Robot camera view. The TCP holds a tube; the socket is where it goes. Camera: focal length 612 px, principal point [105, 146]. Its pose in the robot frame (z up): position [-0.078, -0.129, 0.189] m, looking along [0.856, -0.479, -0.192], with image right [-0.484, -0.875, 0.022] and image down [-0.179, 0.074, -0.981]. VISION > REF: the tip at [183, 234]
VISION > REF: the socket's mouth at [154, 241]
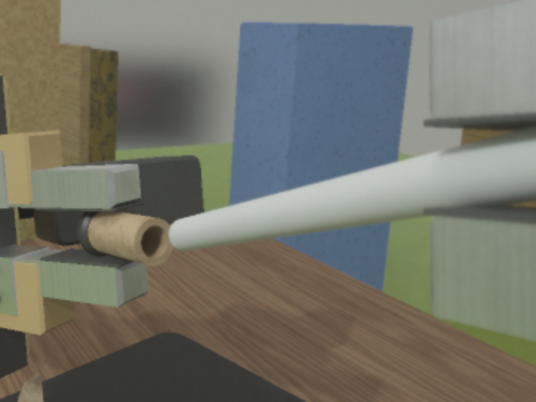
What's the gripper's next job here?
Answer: Swing the tube's back end 9 deg down in the image and 13 deg farther from the camera, pivoting on its tip. Move the tube 3 mm down in the image and 1 mm closer to the camera. Then guide it straight in.
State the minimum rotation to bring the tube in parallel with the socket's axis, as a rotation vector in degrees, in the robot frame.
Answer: [2, -13, 10]
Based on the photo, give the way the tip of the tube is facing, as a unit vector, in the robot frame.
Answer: [0.90, -0.17, -0.40]
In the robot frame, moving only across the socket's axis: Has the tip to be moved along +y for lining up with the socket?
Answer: yes
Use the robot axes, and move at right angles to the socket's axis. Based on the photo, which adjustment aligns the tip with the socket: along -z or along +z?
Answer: -z
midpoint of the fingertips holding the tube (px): [464, 167]
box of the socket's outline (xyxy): [140, 225, 168, 258]
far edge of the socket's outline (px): [167, 244]
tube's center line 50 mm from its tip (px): [322, 206]
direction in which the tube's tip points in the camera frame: [-0.30, 0.22, 0.93]
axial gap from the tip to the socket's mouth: 10 mm
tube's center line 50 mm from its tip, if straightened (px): [375, 270]
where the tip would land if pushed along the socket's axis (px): [158, 230]
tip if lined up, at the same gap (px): [179, 247]
